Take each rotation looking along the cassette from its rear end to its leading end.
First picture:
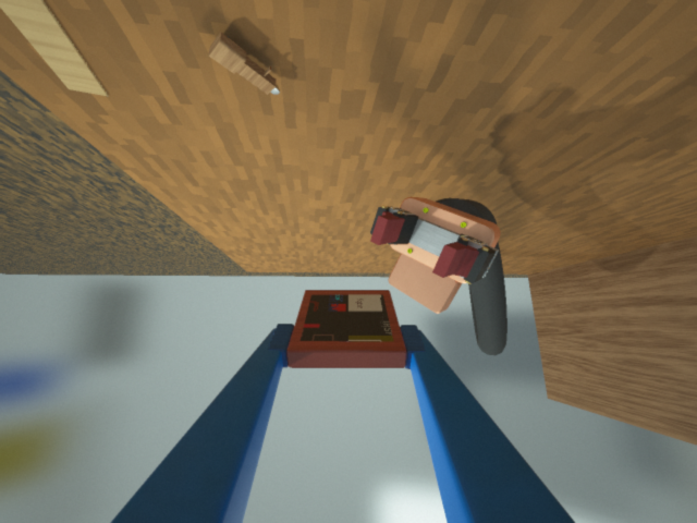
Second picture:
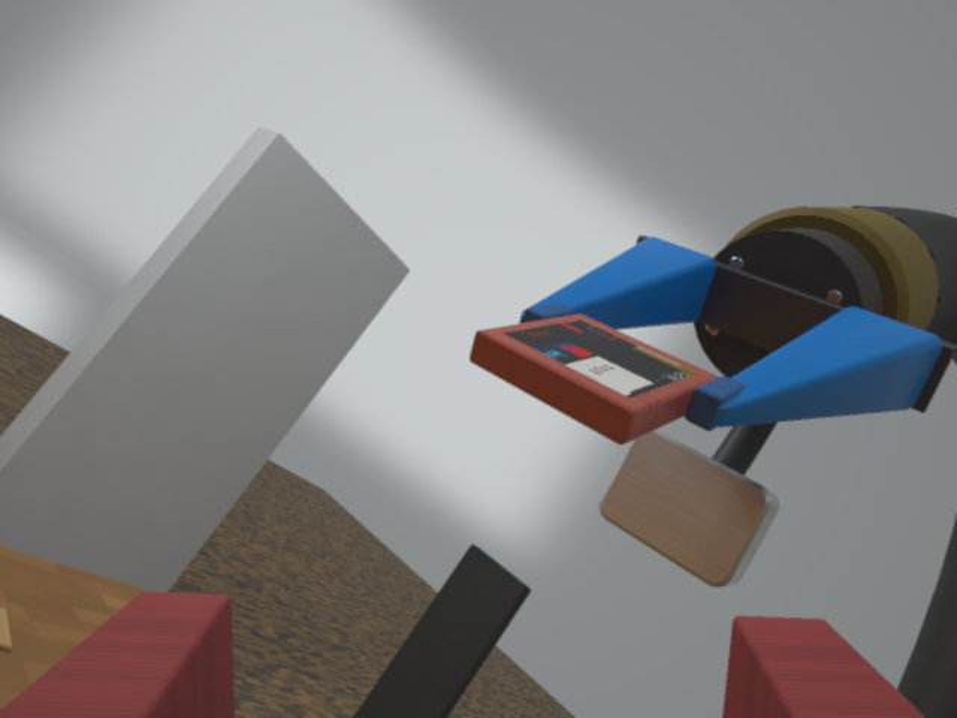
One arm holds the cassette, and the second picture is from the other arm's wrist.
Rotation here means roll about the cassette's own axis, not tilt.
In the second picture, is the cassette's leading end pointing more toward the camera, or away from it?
Toward
